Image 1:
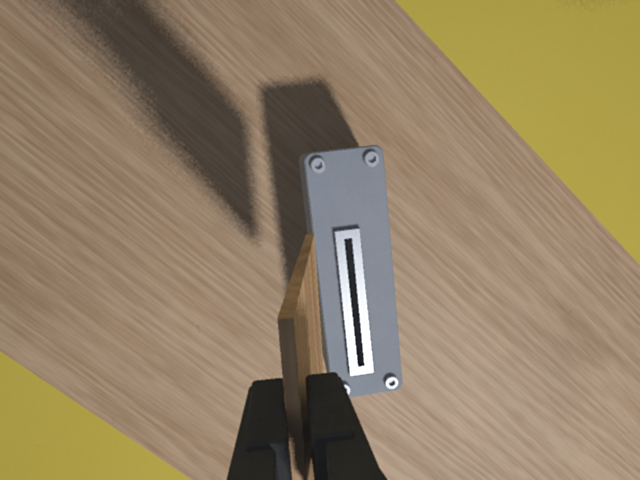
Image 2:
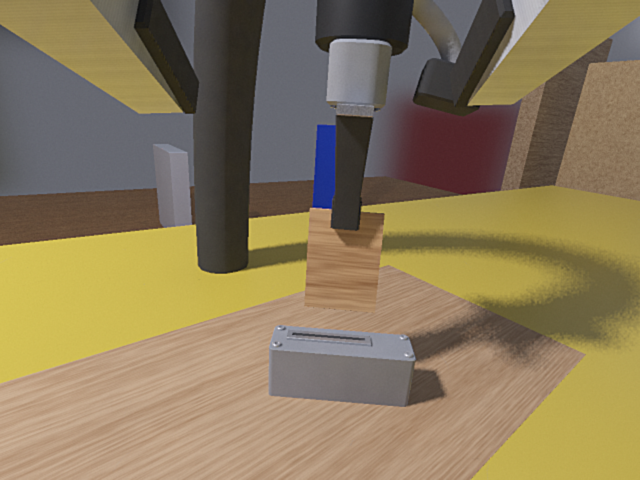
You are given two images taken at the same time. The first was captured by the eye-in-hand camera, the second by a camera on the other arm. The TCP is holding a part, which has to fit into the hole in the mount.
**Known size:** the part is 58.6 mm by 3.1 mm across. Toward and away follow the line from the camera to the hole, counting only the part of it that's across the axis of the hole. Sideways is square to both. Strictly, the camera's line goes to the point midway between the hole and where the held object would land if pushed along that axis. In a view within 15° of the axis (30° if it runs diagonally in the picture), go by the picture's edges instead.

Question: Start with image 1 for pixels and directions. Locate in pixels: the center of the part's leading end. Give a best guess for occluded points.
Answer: (315, 307)

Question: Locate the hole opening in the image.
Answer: (354, 304)

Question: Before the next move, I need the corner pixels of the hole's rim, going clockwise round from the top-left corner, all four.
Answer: (344, 238), (352, 237), (365, 366), (357, 367)

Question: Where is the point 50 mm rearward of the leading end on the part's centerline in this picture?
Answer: (307, 372)

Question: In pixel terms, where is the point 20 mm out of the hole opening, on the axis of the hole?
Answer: (364, 322)

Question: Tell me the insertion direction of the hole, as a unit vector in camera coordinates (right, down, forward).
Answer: [-0.10, -0.19, 0.98]

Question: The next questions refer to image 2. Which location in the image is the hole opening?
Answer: (329, 336)

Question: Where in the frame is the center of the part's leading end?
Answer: (339, 309)

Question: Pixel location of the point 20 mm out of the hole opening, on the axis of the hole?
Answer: (330, 314)

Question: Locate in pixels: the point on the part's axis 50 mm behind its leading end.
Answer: (343, 250)

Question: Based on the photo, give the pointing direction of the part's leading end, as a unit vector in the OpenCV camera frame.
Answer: [-0.06, 0.98, 0.20]

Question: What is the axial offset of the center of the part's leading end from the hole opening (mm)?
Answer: 15.3 mm

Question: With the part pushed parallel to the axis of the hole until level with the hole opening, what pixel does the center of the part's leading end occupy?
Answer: (337, 324)

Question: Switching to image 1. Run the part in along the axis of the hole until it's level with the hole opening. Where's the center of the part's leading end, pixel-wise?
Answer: (312, 294)

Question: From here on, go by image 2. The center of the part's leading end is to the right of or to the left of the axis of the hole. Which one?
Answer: right

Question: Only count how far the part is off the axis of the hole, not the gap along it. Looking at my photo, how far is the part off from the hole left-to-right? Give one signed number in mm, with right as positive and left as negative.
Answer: +6.4 mm

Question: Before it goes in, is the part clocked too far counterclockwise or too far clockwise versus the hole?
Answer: clockwise

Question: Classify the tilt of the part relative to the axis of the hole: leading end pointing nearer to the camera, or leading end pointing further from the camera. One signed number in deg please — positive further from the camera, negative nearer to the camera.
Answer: -8

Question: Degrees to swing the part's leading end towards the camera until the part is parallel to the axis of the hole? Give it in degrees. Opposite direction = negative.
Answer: -8

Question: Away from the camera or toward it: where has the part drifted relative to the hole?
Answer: Away from it

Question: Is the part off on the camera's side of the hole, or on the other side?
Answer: the other side
